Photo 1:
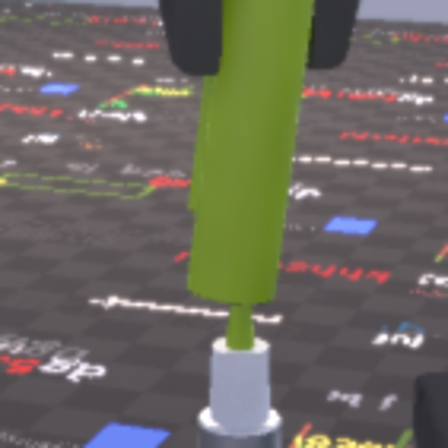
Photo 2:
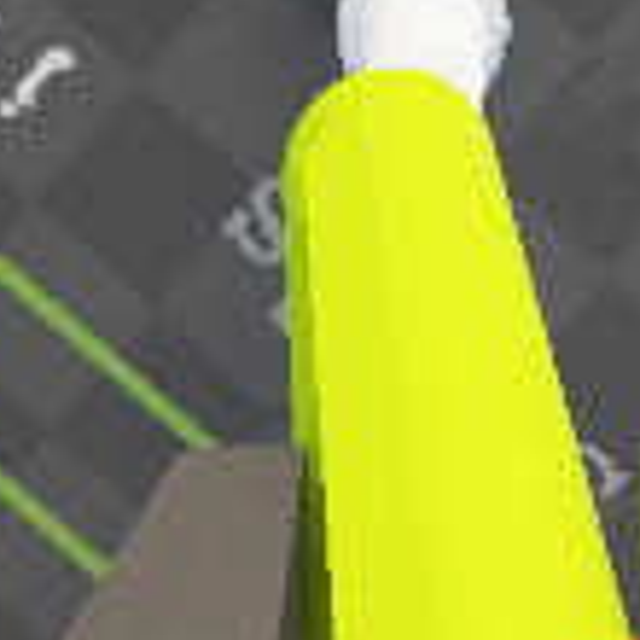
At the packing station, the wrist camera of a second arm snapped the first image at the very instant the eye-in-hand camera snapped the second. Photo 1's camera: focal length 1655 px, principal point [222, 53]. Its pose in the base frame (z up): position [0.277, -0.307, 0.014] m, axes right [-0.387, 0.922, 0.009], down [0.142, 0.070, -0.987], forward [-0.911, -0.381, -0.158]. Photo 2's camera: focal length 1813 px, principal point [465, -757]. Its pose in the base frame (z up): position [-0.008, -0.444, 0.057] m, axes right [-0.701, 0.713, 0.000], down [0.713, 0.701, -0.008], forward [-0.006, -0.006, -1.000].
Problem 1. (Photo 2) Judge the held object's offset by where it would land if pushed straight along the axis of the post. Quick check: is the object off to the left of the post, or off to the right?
It's off to the left.

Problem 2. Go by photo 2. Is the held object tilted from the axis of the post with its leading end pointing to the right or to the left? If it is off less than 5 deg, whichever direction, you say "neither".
left
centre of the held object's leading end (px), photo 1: [230, 292]
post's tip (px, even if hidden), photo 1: [240, 297]
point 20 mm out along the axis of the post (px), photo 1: [242, 177]
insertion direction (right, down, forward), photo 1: [-0.01, 0.99, 0.16]
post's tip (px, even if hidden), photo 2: [415, 163]
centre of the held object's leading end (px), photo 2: [388, 170]
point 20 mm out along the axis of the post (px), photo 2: [406, 338]
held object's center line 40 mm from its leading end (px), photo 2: [459, 609]
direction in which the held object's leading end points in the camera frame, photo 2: [-0.12, 0.01, 0.99]
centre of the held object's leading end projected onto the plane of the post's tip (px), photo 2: [389, 162]
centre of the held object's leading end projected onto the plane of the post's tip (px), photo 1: [230, 298]

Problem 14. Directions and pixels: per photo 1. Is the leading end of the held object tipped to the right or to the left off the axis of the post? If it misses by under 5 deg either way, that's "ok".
left

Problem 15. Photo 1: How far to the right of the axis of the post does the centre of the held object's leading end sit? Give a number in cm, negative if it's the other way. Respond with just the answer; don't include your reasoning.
-0.2

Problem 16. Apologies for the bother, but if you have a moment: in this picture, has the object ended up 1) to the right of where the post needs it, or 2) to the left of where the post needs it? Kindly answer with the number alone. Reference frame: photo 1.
2

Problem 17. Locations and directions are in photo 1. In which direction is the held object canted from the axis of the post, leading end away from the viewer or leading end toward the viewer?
toward

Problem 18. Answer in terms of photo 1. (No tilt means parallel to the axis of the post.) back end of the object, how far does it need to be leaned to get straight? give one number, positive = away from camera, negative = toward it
-3°
